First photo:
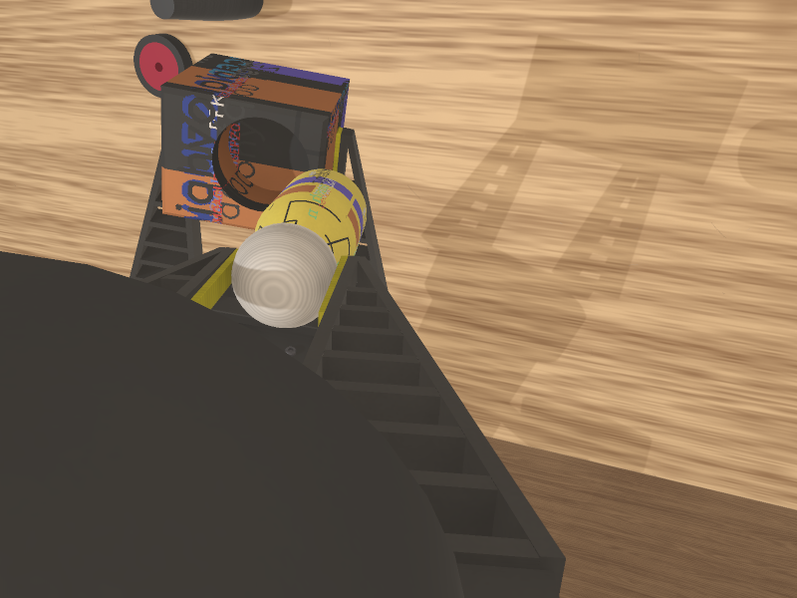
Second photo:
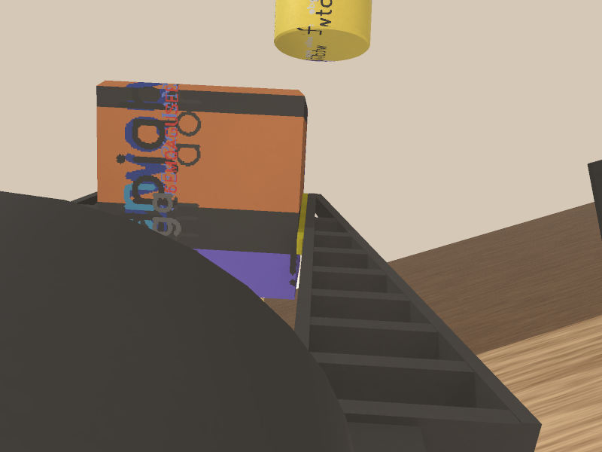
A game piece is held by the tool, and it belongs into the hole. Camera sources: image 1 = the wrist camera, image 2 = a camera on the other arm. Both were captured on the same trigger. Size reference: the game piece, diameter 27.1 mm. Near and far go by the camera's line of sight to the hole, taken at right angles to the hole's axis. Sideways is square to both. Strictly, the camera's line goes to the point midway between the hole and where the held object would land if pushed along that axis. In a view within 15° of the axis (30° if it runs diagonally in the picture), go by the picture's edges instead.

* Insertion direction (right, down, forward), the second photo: [-0.05, 0.99, 0.15]
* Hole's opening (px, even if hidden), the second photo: x=240, y=95
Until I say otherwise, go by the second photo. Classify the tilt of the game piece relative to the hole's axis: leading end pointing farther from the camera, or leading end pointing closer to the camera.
Closer
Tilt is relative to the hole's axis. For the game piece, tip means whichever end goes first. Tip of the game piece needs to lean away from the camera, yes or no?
Yes
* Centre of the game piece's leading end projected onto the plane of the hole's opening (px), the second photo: x=319, y=97
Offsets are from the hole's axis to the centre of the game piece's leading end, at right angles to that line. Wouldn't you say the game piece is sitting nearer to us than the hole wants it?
Yes
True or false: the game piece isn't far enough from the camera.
True
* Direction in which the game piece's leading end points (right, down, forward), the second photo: [-0.04, 1.00, 0.00]
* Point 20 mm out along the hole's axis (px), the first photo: x=245, y=188
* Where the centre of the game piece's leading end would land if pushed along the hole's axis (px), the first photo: x=330, y=195
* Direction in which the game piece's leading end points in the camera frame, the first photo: [0.05, -0.37, 0.93]
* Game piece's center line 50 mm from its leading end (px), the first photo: x=292, y=263
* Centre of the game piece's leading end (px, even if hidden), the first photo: x=323, y=211
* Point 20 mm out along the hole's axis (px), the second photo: x=242, y=25
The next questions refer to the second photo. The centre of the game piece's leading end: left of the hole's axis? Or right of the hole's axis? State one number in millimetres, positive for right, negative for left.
+23.1
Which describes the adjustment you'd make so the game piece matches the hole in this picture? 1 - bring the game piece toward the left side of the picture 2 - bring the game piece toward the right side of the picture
1
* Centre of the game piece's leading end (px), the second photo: x=321, y=46
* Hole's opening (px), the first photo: x=260, y=166
